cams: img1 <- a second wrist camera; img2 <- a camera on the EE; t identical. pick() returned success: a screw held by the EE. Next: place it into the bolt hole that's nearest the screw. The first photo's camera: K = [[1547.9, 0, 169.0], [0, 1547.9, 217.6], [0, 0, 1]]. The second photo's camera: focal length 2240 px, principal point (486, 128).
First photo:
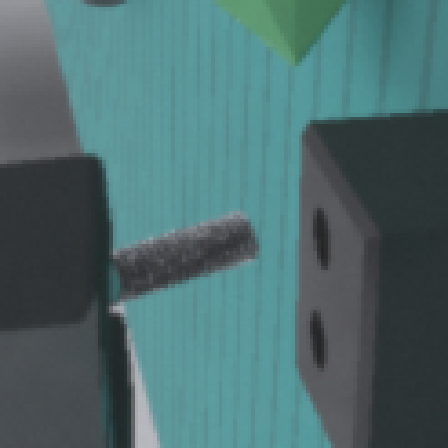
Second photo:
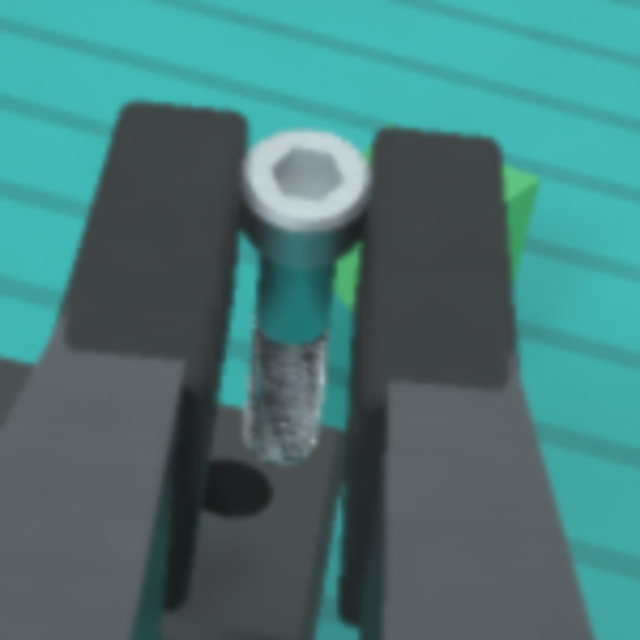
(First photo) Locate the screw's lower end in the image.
(246, 236)
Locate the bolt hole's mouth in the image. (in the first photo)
(321, 238)
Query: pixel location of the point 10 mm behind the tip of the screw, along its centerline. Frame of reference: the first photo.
(166, 261)
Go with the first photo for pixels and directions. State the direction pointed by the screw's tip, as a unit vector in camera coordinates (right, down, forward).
[0.89, -0.27, 0.36]
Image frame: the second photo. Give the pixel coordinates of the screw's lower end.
(280, 436)
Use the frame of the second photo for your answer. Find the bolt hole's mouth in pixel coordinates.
(229, 488)
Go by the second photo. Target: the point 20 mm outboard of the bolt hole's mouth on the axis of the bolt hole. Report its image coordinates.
(268, 304)
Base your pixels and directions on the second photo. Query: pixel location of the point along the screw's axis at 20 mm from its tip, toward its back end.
(295, 289)
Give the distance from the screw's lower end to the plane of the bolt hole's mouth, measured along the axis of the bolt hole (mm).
10
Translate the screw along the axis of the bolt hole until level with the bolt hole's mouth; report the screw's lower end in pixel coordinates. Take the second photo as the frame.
(260, 524)
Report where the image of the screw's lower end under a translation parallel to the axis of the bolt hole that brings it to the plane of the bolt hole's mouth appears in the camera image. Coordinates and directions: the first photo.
(331, 227)
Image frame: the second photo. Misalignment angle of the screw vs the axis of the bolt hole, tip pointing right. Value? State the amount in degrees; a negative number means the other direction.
4
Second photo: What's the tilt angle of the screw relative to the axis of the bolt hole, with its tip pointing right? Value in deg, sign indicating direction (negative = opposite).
4
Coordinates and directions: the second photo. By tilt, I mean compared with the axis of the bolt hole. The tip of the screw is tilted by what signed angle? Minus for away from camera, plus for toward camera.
-16°
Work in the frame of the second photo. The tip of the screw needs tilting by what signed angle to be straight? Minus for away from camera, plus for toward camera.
+16°
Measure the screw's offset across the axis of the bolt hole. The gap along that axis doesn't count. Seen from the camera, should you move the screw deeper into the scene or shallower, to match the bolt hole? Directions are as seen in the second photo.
Deeper
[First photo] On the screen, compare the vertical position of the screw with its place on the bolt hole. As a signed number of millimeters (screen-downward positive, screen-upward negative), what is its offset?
-1 mm
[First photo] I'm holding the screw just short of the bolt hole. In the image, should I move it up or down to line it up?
down
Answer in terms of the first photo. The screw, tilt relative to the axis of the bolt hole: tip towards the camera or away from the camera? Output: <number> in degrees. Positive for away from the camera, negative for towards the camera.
13
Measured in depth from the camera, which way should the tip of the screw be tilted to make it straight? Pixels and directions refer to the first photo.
Toward the camera
